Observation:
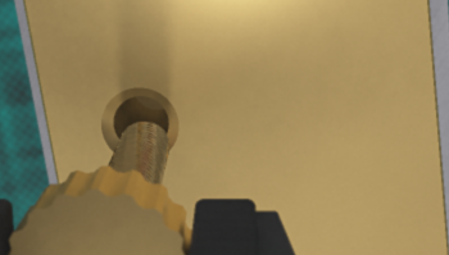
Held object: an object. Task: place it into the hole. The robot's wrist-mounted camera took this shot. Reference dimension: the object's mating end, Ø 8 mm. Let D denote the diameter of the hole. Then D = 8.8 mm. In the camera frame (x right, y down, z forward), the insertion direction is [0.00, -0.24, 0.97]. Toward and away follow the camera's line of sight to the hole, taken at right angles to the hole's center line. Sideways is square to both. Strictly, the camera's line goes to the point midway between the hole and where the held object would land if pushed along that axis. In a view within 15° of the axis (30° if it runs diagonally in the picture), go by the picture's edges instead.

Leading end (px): [145, 144]
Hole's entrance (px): [140, 125]
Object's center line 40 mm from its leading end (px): [113, 237]
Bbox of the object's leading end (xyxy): [120, 120, 169, 168]
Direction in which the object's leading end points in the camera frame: [-0.01, -0.25, 0.97]
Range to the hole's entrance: 14.1 cm
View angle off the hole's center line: 14.9°
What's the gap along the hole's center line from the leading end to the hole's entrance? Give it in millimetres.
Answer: Can't tell exactly from nearly end-on: probably 0 to 11 mm. A look from the side would help.
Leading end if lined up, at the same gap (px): [139, 127]
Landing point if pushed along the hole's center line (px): [145, 142]
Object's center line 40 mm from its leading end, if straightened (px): [111, 236]
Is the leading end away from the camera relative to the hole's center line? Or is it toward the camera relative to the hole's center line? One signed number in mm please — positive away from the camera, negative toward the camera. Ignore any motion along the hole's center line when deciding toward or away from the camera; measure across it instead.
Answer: 2.2
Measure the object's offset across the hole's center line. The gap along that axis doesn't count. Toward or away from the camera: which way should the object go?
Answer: Toward the camera
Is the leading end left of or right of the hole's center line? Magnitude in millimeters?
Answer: Right, 1.8 mm
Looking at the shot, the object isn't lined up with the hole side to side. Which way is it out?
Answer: Right
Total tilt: 0.3°
